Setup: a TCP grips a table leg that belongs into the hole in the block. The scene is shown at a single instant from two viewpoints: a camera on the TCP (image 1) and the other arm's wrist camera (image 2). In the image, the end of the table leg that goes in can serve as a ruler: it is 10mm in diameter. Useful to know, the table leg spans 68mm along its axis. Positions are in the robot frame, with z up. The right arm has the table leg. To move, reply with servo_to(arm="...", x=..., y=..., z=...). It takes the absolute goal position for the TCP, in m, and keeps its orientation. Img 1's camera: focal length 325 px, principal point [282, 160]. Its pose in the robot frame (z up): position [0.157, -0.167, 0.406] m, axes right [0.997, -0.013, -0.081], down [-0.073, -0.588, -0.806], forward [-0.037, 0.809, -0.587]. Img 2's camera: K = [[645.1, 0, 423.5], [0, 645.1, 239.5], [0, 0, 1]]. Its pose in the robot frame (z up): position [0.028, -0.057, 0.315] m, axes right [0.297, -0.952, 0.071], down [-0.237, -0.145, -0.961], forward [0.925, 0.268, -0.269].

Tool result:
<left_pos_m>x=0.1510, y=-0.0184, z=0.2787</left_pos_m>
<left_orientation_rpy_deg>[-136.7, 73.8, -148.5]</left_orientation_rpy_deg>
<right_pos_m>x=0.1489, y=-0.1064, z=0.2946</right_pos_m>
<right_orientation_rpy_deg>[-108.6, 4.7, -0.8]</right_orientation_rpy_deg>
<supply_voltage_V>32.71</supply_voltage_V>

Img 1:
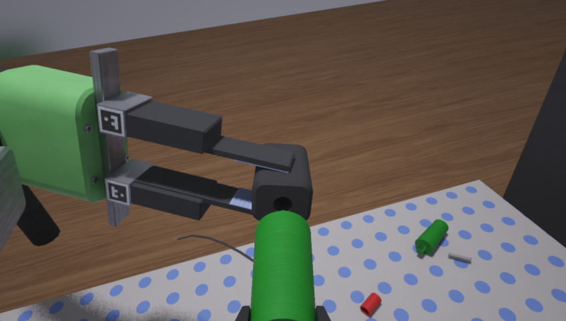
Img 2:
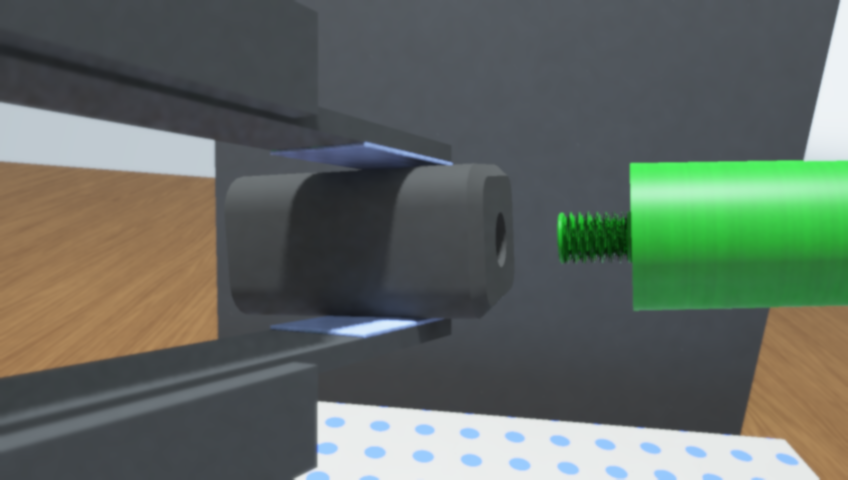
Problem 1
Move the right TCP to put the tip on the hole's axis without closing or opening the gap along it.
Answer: servo_to(arm="right", x=0.1488, y=-0.1064, z=0.2947)
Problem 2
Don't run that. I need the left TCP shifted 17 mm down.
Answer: servo_to(arm="left", x=0.1510, y=-0.0184, z=0.2617)
